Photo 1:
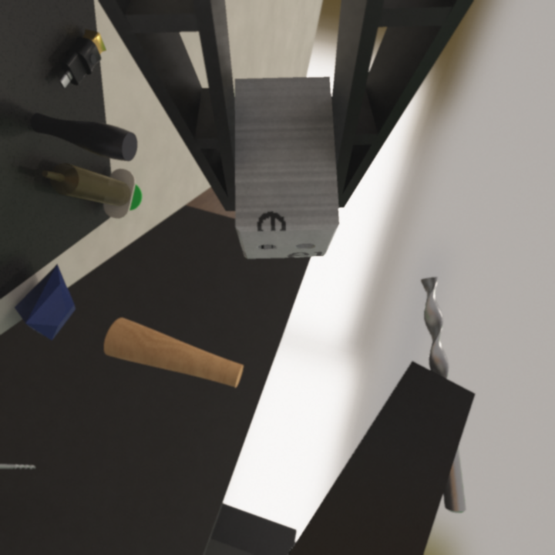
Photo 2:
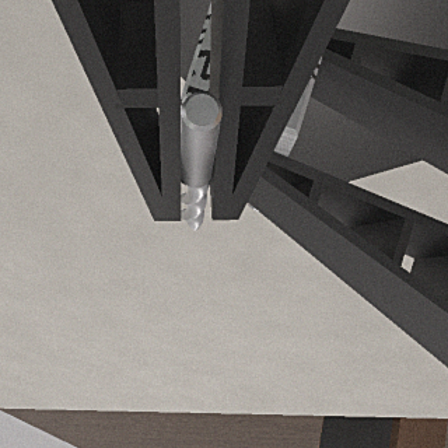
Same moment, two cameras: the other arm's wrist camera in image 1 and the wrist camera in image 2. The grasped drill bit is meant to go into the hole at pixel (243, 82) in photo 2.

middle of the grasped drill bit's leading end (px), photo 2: (191, 219)
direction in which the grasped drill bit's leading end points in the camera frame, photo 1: [-0.03, -0.98, 0.21]
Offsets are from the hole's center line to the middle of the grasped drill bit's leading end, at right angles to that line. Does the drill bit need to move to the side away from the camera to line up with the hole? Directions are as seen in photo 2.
Yes
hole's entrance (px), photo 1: (305, 246)
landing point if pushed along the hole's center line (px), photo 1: (425, 244)
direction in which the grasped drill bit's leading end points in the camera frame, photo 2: [0.00, 0.06, 1.00]
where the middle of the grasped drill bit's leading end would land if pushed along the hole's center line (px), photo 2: (190, 229)
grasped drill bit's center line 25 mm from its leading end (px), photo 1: (440, 374)
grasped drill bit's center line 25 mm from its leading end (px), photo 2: (194, 184)
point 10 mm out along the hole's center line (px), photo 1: (306, 282)
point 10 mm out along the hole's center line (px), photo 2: (247, 61)
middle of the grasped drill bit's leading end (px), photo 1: (429, 278)
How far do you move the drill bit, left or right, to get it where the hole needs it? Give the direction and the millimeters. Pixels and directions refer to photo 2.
5.3 mm right
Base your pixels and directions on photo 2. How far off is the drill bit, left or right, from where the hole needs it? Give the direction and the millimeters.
5.3 mm left
